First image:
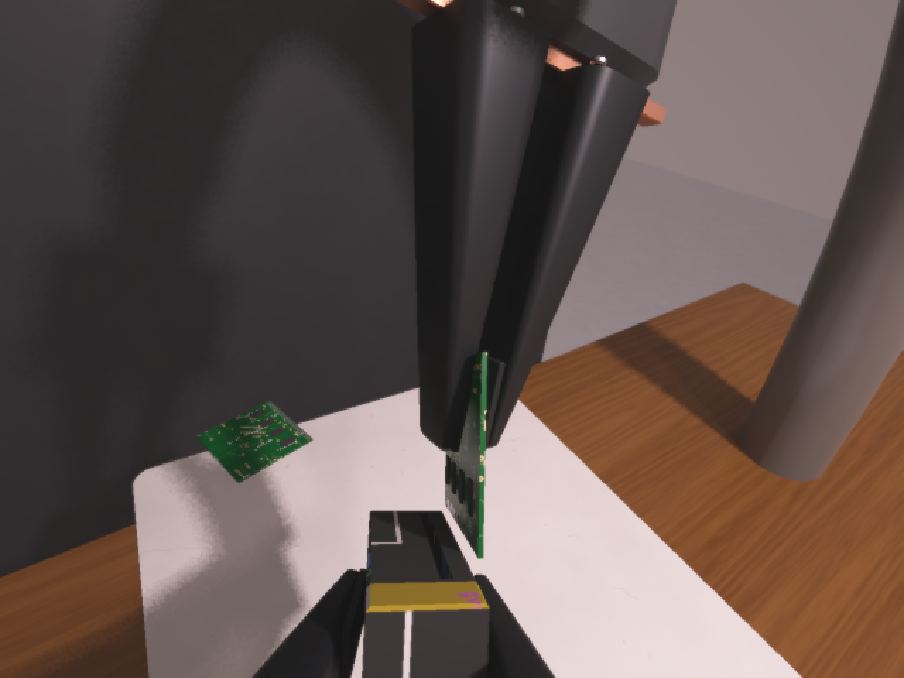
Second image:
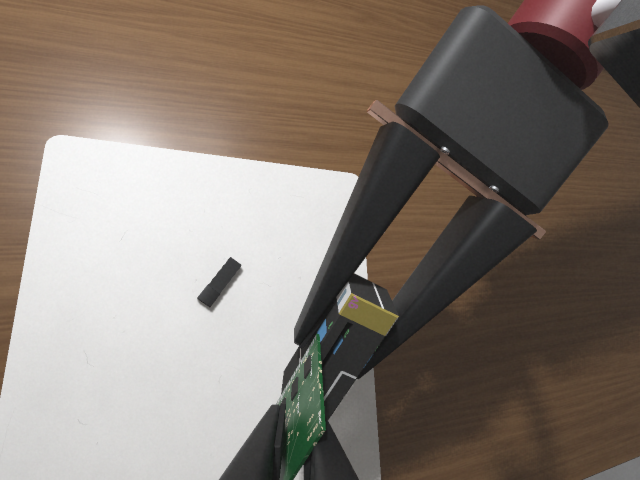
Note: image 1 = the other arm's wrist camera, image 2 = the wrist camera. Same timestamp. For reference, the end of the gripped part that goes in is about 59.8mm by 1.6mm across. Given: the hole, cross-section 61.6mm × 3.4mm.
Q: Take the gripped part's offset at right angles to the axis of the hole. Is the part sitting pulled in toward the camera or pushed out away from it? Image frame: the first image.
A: Pushed out away from the camera, 13.7 mm.

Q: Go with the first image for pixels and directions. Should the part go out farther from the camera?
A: No

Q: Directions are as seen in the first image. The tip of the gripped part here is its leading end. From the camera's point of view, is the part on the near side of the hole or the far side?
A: The far side.

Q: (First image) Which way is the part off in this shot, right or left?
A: It's off to the right.

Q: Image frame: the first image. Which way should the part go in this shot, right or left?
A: It should go left.

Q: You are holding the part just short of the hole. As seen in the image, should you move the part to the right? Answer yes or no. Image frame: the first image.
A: No
